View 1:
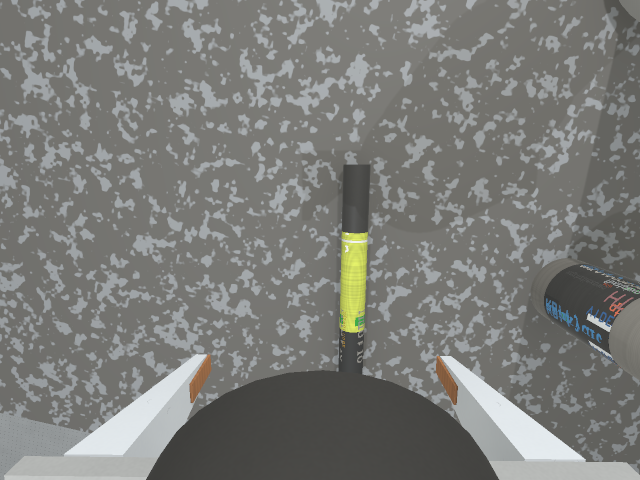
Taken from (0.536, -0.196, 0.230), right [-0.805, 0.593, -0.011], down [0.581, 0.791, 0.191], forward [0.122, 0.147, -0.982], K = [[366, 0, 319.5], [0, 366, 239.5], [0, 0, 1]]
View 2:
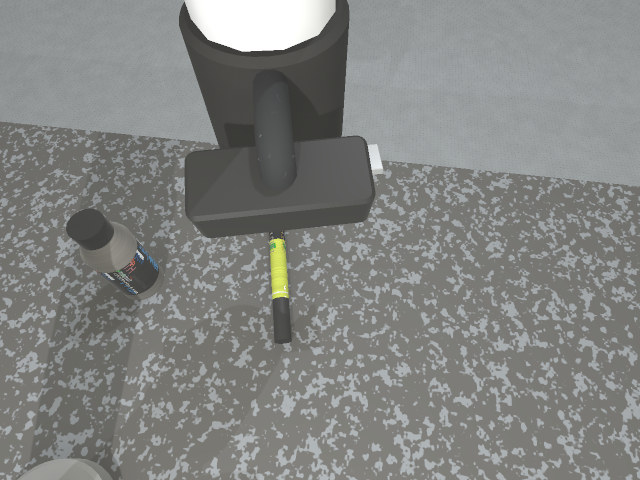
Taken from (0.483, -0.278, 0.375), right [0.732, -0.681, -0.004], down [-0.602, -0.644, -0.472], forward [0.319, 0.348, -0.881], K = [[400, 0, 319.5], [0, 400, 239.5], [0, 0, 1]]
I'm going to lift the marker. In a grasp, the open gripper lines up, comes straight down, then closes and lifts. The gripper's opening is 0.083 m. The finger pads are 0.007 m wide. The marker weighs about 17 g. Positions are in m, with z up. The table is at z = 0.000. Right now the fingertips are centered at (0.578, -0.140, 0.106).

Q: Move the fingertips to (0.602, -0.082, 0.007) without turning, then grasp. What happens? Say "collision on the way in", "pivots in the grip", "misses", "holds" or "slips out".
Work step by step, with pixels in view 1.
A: Open fingertips: (284, 368) and (409, 369)
Their height above the table: 0.007 m
Way in: clear.
The fingers overlap it by 0.009 m from their tips.
Width at the pads: 0.015 m
Once gripped, the pads press on it head-on.
Weight: about 17 g
Center of mass: (353, 277), 0.064 m horizontally from the middle of where it's gripped
The pads can hold that.
Answer: holds

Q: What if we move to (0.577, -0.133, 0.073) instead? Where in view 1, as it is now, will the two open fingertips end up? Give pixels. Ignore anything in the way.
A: (244, 335) and (424, 336)

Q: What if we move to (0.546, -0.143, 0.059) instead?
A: (287, 271) and (459, 272)

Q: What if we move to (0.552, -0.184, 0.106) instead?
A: (188, 225) and (430, 226)

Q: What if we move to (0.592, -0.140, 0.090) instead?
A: (197, 360) and (395, 361)

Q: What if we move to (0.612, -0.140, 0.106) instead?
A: (142, 410) and (360, 412)

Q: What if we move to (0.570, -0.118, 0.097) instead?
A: (268, 379) and (475, 381)
